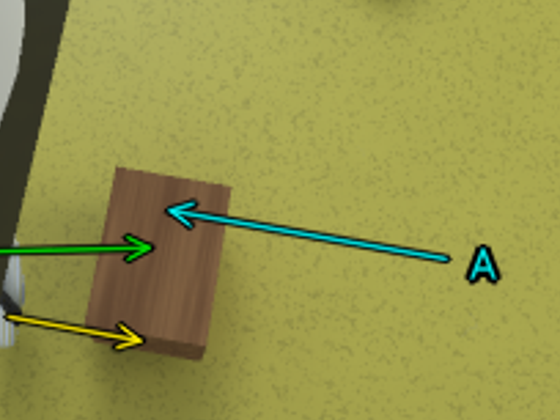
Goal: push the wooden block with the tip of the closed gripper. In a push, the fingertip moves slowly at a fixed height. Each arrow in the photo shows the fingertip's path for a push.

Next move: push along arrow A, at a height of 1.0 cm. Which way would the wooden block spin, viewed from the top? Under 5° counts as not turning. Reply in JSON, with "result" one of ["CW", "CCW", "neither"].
{"result": "CCW"}
